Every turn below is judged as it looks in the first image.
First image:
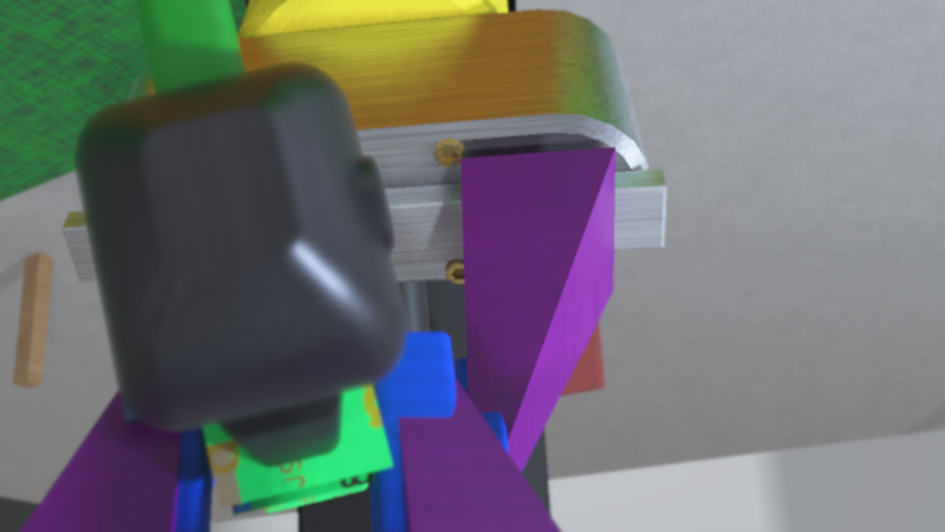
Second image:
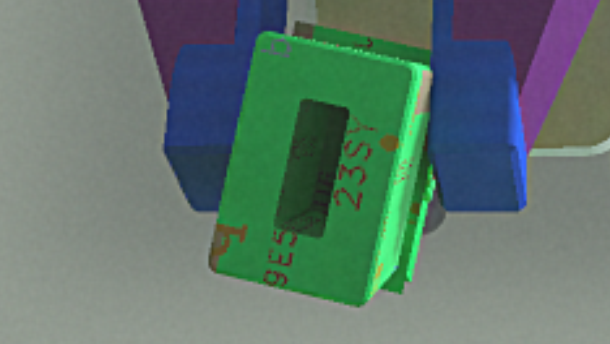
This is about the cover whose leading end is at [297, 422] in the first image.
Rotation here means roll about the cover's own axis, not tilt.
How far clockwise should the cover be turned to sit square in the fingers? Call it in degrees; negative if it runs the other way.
+13
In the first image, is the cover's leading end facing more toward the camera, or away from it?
Away
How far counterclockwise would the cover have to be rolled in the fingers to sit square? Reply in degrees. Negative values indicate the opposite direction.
-13
